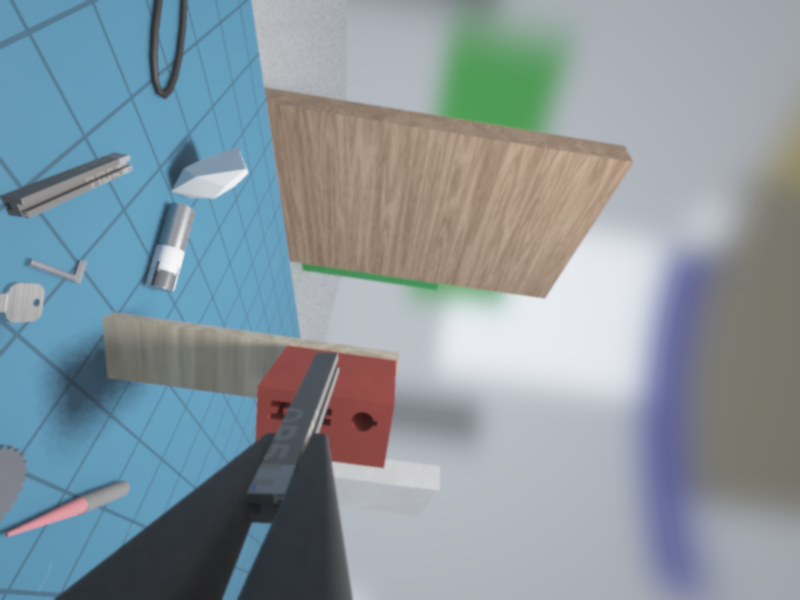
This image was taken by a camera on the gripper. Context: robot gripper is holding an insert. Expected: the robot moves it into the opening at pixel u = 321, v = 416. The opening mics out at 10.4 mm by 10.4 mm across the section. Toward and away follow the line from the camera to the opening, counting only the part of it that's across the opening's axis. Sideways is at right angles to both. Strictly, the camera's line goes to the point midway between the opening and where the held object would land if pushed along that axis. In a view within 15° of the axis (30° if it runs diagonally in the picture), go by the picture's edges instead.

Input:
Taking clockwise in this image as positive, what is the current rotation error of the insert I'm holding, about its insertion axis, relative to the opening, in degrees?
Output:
-8°
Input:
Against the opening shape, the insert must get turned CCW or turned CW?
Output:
CW
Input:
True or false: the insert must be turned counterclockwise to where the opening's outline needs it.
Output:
False
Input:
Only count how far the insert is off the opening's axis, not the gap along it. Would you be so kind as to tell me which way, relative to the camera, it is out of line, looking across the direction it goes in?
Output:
Toward the camera
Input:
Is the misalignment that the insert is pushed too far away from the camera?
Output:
No
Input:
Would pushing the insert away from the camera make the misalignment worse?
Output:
No
